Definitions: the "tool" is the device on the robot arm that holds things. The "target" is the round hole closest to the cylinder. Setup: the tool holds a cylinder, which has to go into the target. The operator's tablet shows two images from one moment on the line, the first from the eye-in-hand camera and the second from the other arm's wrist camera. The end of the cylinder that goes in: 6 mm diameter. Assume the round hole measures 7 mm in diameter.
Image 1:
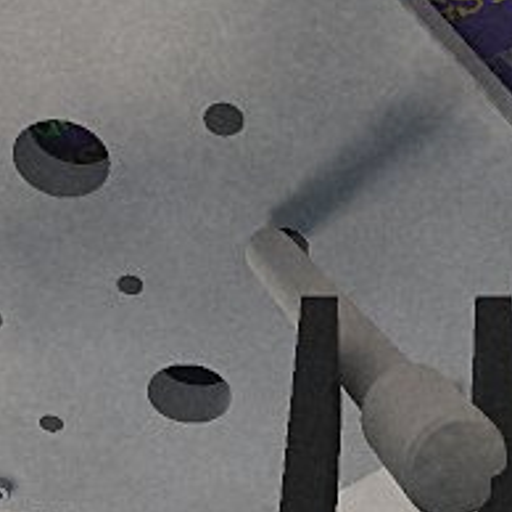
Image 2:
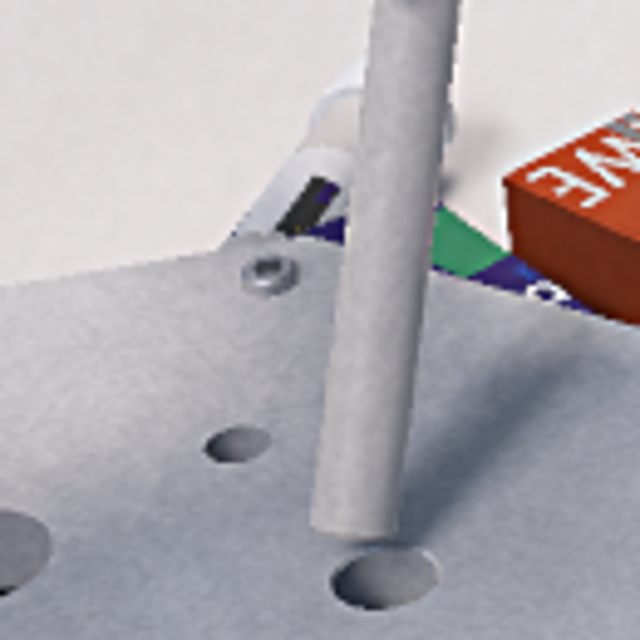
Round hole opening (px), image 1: (282,250)
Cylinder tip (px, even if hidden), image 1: (267,249)
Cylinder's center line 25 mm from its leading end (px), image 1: (318,308)
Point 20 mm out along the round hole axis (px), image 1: (267,367)
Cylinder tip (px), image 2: (352,537)
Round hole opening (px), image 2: (385,576)
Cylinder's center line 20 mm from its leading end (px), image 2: (387,246)
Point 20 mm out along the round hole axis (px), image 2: (352,328)
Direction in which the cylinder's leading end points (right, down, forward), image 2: [-0.11, 0.99, -0.06]
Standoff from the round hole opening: 2.4 mm
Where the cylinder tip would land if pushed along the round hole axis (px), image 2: (356,565)
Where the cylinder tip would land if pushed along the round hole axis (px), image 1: (269,237)
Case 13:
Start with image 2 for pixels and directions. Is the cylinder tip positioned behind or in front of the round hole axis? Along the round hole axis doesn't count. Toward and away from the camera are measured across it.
Behind
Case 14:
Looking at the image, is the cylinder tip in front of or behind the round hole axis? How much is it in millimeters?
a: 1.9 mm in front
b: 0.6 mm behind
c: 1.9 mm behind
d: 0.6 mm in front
c
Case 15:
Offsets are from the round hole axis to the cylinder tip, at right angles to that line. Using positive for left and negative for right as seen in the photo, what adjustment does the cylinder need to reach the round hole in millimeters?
-1.9 mm
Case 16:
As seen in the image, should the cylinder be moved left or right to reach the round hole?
Right
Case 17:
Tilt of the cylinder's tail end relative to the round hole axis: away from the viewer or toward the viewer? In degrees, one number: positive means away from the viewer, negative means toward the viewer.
28.5
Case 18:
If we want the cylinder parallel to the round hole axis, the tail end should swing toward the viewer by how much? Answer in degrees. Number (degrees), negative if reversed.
28.5
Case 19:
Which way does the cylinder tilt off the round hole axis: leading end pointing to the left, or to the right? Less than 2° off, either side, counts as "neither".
Left
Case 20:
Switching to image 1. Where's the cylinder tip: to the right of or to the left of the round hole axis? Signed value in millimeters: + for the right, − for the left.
-1.9
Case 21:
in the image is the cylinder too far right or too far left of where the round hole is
too far left
